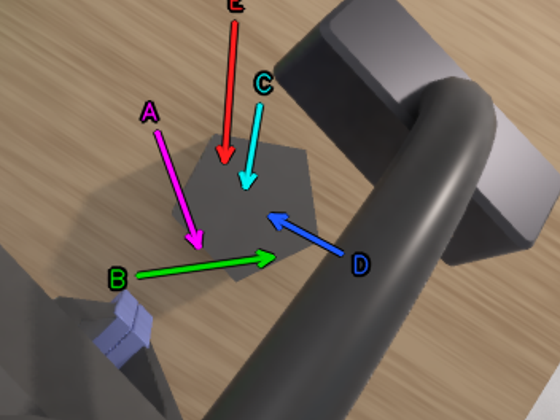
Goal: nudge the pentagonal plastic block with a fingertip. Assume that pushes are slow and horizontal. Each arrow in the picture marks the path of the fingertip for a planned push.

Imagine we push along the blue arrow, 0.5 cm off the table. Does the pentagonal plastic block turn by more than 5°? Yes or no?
No
